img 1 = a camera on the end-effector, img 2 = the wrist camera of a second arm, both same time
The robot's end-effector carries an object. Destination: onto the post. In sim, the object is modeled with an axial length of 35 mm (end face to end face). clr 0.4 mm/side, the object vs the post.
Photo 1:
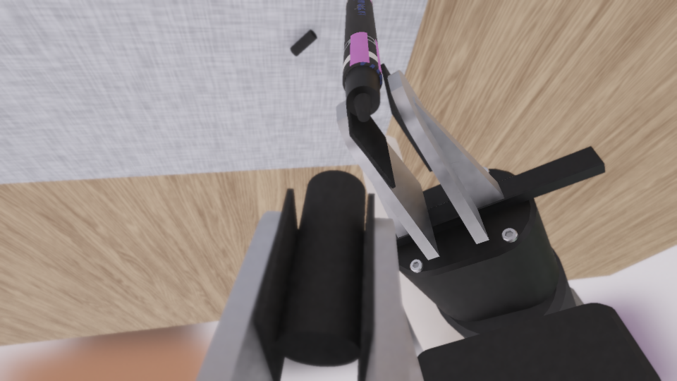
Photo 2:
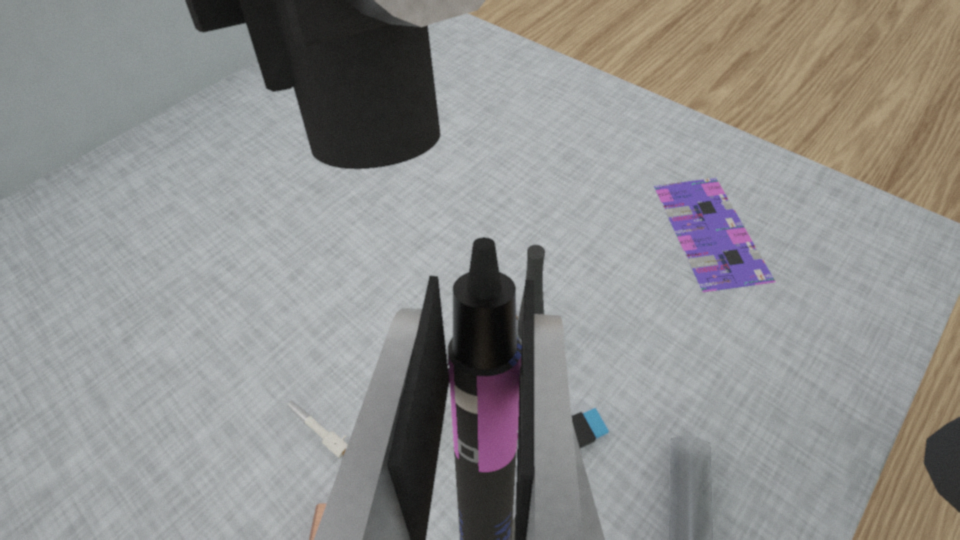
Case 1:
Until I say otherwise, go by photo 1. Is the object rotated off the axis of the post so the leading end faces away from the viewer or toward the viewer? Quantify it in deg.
toward, 2°

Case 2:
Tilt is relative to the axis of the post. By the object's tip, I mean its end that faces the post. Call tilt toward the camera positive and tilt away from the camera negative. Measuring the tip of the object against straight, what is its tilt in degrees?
+2°

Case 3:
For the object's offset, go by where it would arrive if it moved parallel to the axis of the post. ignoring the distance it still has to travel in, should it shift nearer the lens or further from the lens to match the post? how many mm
nearer the lens, 10 mm

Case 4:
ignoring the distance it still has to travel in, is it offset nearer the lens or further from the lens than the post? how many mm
further from the lens, 10 mm

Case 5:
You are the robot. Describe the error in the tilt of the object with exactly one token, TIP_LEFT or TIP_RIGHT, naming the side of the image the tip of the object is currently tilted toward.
TIP_RIGHT

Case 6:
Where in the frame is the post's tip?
(363, 116)

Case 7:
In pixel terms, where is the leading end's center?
(336, 191)

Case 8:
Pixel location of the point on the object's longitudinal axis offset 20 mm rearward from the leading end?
(327, 267)

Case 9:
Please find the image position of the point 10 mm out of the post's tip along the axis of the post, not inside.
(364, 140)

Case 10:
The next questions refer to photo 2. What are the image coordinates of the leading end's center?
(377, 143)

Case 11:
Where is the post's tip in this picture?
(483, 243)

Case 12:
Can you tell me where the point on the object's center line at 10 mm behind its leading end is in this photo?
(356, 38)

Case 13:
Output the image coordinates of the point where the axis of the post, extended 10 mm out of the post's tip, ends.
(483, 170)

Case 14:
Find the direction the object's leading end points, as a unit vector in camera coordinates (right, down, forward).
[0.07, 0.81, 0.58]

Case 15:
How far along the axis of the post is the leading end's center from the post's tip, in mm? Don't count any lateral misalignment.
15 mm

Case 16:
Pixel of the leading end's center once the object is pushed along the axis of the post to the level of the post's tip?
(393, 263)

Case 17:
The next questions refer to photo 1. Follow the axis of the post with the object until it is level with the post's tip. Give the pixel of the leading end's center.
(338, 151)
